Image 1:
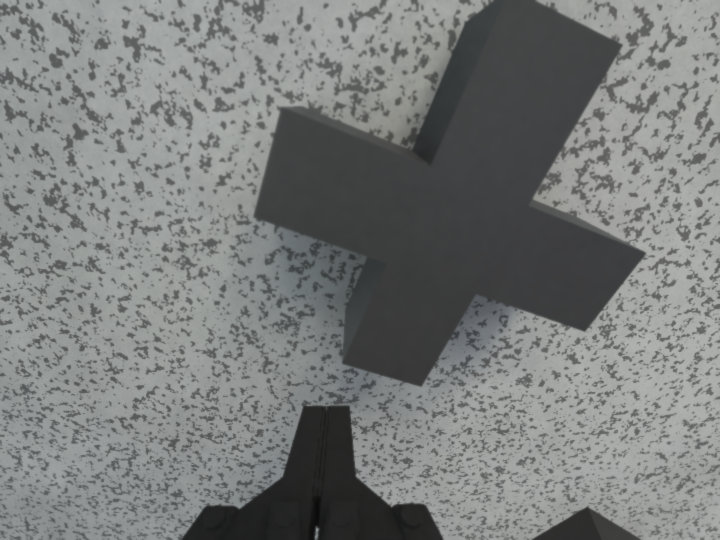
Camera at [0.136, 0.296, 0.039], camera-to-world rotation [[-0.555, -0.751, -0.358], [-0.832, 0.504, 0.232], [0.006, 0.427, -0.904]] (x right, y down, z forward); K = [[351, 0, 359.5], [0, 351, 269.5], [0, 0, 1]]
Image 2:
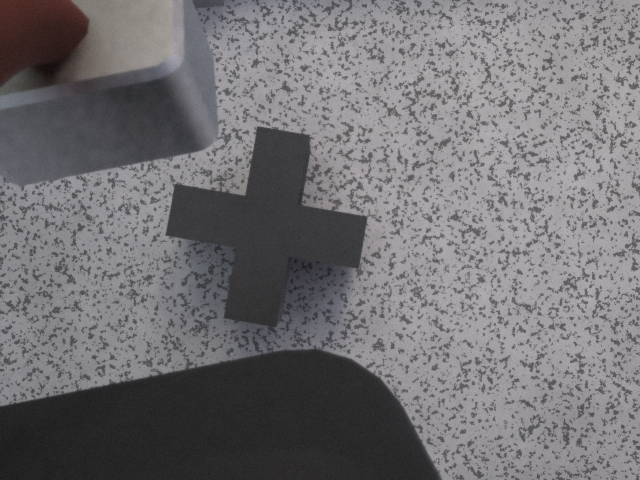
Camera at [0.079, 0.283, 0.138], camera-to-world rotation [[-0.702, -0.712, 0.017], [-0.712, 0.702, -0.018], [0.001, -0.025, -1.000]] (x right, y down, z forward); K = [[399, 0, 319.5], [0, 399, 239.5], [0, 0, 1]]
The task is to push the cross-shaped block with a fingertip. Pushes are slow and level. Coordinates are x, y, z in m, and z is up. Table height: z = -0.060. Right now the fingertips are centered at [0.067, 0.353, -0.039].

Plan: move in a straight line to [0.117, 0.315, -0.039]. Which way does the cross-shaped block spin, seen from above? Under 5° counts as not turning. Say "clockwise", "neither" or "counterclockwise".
clockwise
